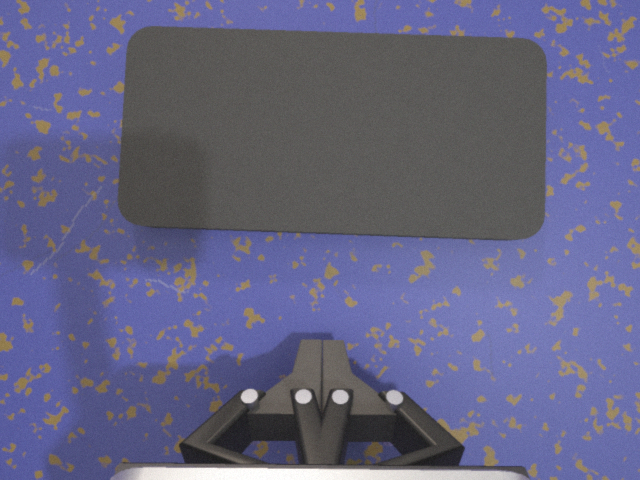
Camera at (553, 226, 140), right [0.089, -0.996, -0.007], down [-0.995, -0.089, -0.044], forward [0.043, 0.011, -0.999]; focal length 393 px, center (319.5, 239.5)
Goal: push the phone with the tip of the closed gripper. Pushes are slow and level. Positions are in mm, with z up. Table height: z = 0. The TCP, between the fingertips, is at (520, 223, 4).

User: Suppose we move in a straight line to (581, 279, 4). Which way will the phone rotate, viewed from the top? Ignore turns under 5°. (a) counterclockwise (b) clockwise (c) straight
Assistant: b

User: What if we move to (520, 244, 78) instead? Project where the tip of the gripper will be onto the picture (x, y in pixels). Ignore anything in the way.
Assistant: (189, 457)

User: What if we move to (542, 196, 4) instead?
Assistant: (407, 298)
